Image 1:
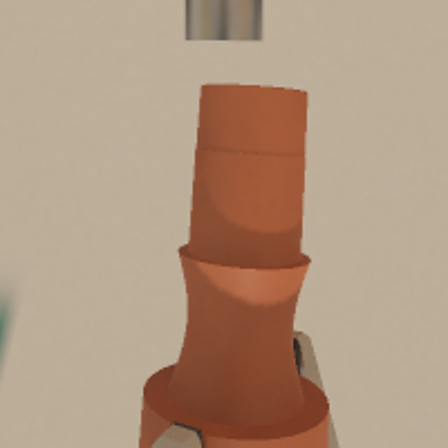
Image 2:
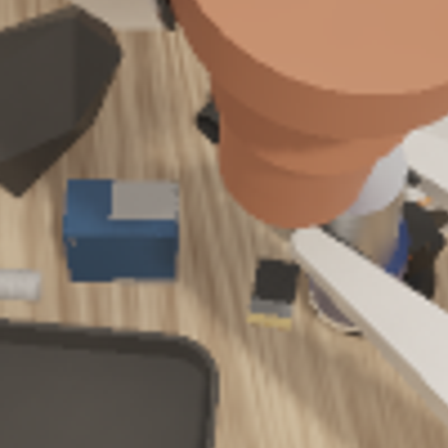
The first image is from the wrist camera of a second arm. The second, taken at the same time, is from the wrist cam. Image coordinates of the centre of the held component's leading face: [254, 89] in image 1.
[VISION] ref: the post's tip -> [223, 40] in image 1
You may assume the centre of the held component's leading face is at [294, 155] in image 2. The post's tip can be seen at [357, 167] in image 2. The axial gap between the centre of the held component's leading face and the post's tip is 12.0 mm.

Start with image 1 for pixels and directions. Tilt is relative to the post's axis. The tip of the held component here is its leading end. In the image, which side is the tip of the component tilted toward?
Right

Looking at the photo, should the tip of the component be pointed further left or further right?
It should be pointed further left.

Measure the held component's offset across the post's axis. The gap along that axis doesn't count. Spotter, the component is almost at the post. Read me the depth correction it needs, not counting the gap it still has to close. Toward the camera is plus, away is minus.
+8.8 mm

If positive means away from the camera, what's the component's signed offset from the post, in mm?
+8.8 mm

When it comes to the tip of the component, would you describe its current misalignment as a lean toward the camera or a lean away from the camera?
Away

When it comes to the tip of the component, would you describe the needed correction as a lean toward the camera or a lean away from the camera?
Toward
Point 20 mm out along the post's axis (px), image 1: [223, 124]
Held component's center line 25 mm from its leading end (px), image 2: [308, 106]
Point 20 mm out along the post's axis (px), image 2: [358, 130]
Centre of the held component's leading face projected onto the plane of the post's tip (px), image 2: [297, 176]
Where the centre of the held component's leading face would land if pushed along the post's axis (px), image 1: [254, 41]
